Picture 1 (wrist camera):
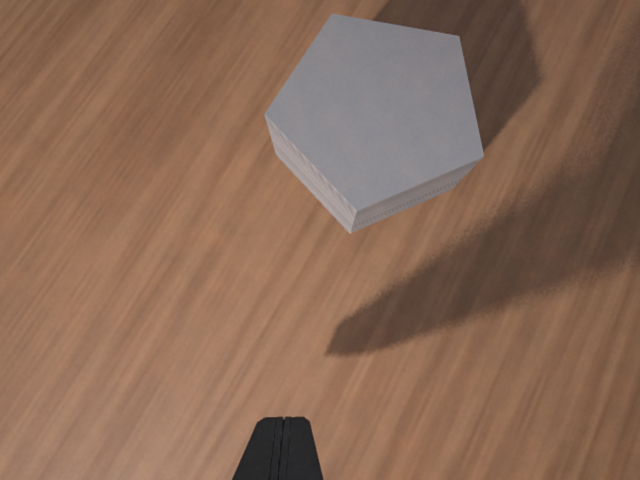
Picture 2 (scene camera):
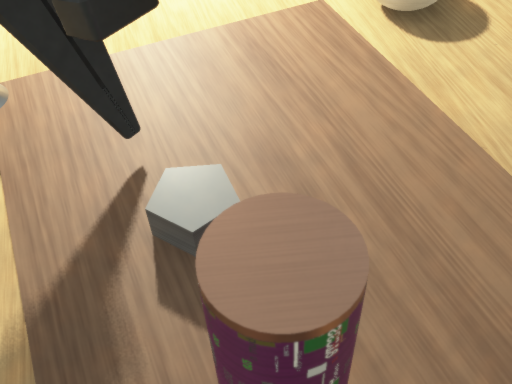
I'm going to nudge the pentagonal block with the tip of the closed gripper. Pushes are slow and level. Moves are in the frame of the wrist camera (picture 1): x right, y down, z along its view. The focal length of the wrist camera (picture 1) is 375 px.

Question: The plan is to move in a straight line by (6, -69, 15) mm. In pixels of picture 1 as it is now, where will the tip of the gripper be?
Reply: (309, 154)

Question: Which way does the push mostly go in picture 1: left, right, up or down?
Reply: up

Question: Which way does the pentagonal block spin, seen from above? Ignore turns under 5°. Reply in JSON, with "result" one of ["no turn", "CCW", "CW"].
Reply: {"result": "CW"}
